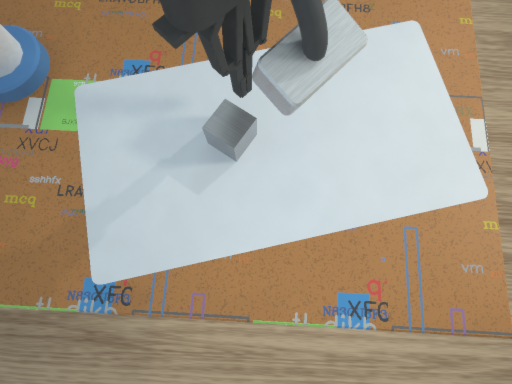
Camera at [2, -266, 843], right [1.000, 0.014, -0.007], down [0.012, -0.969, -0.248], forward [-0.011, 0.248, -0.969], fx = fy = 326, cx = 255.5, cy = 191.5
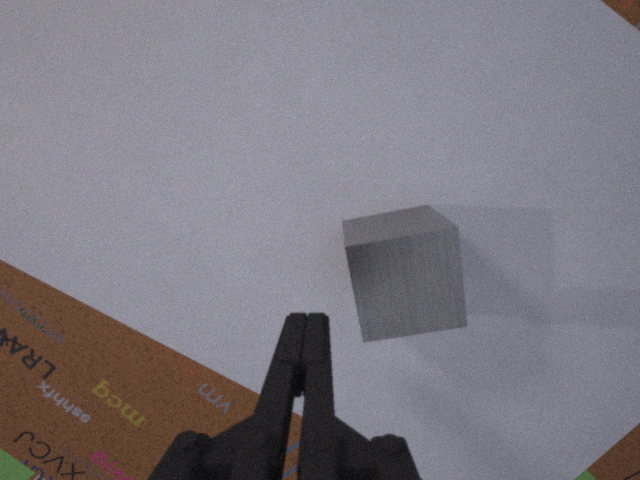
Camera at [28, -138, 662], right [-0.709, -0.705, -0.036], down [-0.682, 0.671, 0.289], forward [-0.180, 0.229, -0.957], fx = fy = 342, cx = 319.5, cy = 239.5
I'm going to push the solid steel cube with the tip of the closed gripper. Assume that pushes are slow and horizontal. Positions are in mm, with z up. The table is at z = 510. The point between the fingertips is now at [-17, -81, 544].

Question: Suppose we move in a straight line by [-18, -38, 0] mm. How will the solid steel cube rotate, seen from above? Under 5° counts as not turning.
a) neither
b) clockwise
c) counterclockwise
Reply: c

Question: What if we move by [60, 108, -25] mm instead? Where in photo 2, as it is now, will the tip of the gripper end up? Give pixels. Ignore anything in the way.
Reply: [76, 357]

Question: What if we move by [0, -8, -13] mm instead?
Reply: [323, 300]

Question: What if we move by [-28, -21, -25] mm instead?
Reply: [386, 310]
